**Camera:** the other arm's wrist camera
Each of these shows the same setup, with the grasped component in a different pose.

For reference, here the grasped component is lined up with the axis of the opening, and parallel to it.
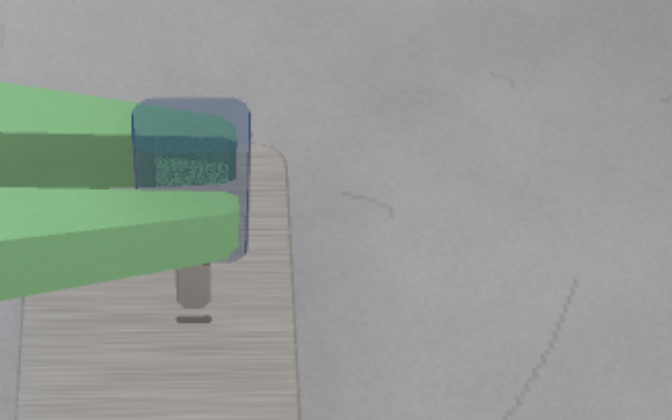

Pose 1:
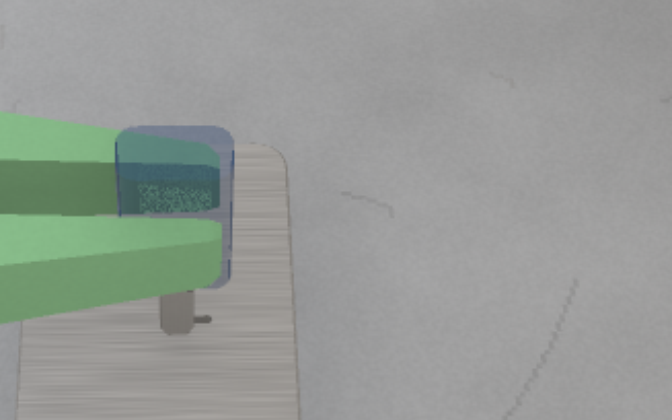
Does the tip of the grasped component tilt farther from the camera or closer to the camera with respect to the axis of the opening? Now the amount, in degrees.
closer, 0.8 degrees

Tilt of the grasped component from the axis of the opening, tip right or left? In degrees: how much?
left, 0.4 degrees

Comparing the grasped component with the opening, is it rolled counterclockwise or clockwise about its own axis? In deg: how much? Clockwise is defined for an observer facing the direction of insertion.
0.0 degrees

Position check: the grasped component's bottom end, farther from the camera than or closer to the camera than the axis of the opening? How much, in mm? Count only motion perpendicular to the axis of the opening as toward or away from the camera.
closer, 2 mm

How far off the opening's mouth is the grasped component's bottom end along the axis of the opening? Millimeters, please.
0 mm

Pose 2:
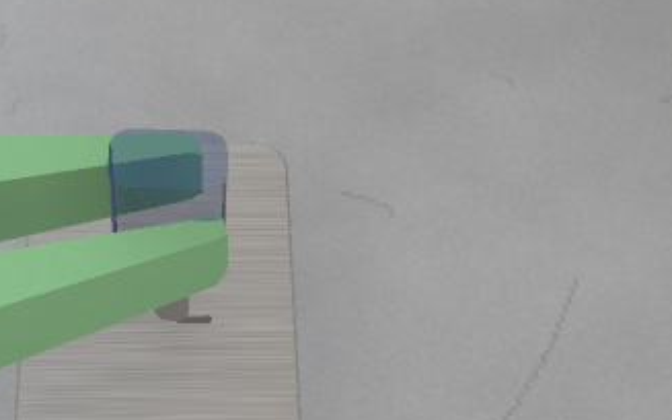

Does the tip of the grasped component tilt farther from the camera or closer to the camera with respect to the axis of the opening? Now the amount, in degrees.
farther, 4.1 degrees

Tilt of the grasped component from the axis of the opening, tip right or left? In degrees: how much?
left, 0.3 degrees

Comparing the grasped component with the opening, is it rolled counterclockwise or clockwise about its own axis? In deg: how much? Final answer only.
clockwise, 3.0 degrees

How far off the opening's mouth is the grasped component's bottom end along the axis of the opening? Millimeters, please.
0 mm

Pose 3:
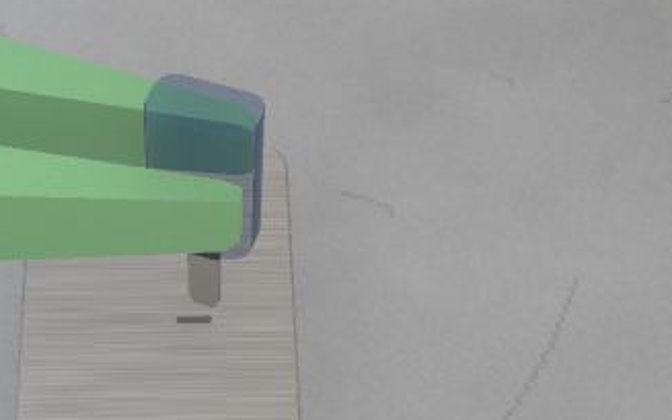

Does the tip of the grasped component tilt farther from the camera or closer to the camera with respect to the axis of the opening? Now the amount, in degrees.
closer, 4.3 degrees

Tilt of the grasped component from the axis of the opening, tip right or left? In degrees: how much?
left, 0.3 degrees

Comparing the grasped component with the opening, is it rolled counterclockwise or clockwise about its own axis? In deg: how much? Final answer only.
clockwise, 20.9 degrees

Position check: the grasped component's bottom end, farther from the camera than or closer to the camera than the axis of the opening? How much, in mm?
farther, 2 mm

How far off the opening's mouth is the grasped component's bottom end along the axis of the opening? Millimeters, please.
1 mm

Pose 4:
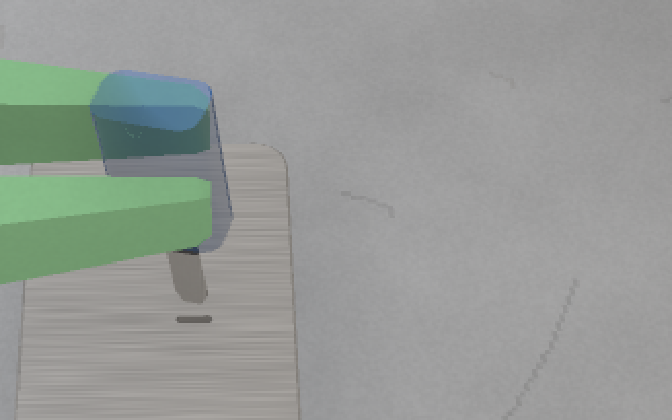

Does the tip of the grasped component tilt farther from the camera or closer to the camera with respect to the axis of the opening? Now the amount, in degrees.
closer, 4.8 degrees

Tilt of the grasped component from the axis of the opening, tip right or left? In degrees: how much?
right, 7.1 degrees

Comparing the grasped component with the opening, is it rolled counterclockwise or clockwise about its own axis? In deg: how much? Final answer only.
clockwise, 19.5 degrees

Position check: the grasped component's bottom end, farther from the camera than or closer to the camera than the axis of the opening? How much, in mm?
0 mm

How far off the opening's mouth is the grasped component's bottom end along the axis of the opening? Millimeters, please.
4 mm

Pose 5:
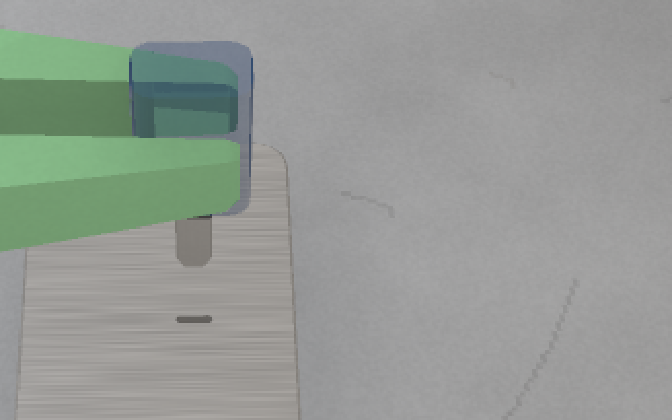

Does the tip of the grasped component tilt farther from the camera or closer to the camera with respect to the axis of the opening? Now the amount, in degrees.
0.0 degrees

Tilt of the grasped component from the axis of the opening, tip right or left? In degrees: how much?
0.0 degrees

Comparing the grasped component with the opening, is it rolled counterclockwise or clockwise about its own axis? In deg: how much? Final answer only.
0.0 degrees

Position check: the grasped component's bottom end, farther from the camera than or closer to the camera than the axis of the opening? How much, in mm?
0 mm

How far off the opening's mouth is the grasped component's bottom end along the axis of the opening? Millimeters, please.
13 mm

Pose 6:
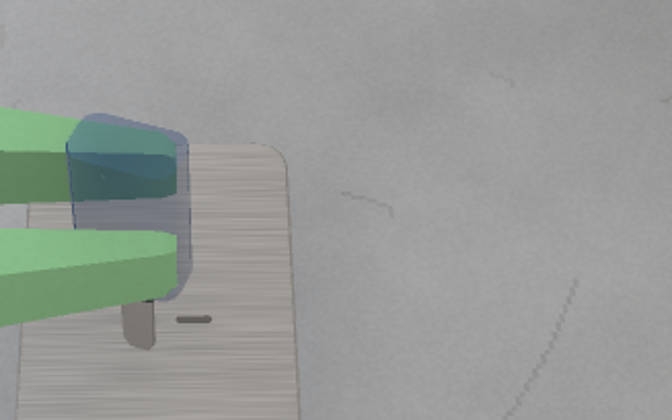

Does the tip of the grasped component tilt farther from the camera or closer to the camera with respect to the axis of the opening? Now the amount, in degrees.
closer, 6.1 degrees

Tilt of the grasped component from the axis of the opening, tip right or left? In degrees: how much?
right, 0.4 degrees

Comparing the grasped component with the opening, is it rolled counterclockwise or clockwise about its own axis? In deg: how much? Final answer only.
clockwise, 21.4 degrees

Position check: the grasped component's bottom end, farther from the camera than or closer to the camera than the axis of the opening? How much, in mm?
closer, 4 mm

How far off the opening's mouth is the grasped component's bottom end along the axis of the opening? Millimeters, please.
0 mm

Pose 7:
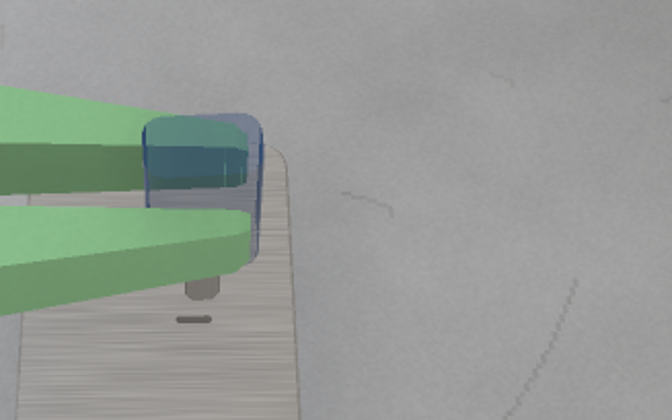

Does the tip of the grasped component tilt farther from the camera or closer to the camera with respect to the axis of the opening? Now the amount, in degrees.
farther, 6.7 degrees

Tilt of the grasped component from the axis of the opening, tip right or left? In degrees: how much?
left, 0.3 degrees

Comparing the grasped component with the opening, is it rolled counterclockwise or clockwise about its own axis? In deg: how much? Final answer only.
counterclockwise, 2.9 degrees

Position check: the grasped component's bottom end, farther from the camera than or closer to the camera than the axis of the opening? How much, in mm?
0 mm

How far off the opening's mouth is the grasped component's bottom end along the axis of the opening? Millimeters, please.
5 mm
